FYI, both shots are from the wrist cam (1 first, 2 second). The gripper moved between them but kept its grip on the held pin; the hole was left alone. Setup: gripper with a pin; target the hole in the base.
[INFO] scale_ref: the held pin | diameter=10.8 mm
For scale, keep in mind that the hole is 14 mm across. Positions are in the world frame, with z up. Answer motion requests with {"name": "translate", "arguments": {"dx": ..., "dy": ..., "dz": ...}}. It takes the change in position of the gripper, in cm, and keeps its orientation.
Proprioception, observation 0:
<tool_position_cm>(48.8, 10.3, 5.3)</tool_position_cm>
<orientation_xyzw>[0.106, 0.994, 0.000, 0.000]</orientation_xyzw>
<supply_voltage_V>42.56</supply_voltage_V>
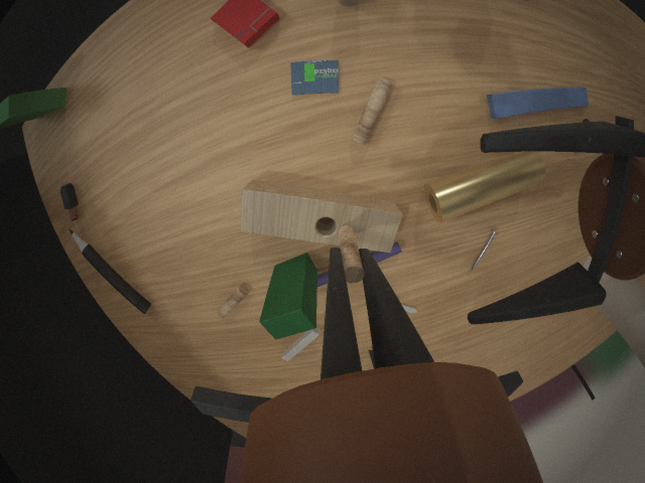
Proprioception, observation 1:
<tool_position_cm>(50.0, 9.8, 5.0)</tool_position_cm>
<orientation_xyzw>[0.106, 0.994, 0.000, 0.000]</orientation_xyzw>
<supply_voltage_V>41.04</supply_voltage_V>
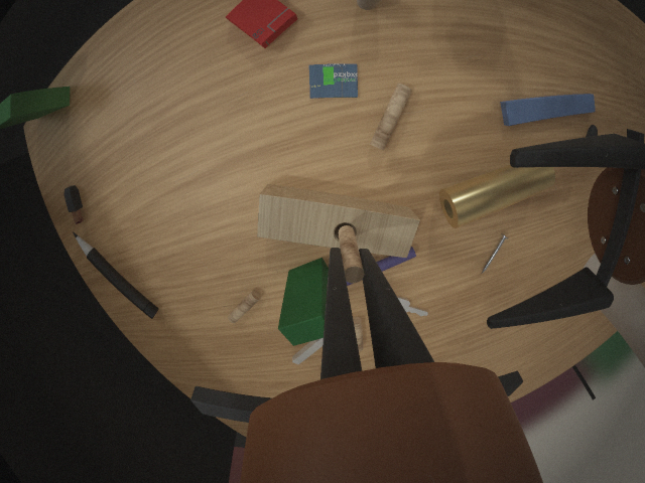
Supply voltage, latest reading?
41.04 V
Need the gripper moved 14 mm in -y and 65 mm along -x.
{"name": "translate", "arguments": {"dx": -6.5, "dy": -1.4, "dz": 0.0}}
